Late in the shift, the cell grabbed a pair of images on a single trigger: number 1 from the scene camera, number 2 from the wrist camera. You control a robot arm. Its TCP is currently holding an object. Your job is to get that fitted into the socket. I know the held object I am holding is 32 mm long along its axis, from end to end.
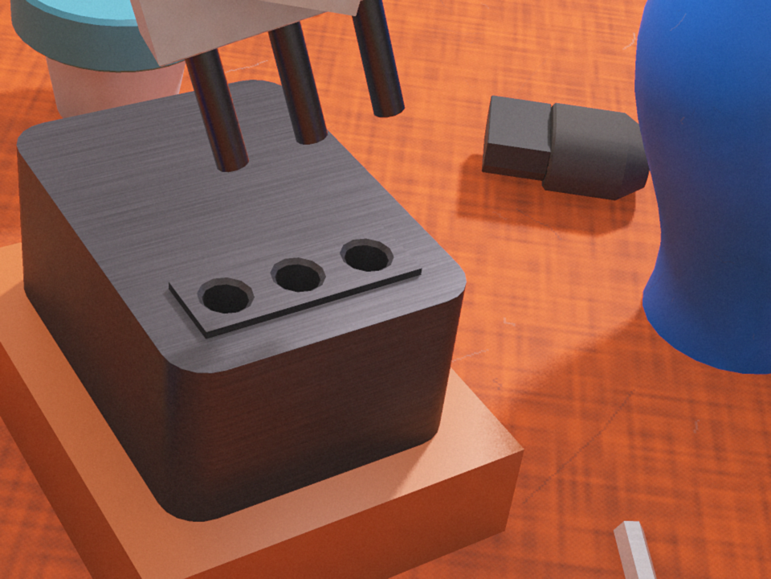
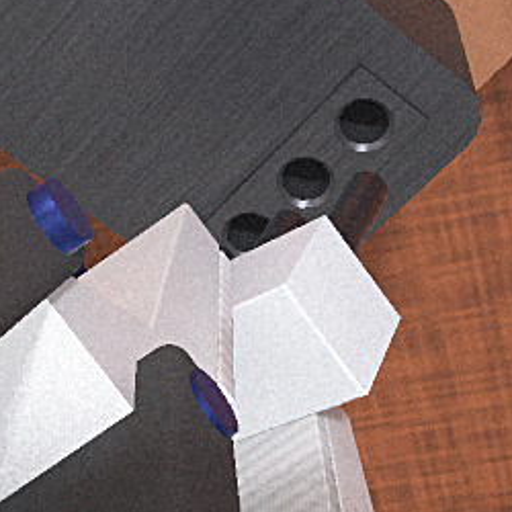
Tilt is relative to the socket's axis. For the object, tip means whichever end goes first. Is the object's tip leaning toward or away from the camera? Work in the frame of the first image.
It's leaning toward the camera.

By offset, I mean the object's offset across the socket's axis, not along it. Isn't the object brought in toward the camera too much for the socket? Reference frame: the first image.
No

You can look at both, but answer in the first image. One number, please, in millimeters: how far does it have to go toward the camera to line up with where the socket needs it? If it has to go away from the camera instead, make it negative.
+6.2 mm

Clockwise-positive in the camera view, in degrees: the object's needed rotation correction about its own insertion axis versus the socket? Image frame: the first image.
-12°

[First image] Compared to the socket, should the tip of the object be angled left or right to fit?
Left.

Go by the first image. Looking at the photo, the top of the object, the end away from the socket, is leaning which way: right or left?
left
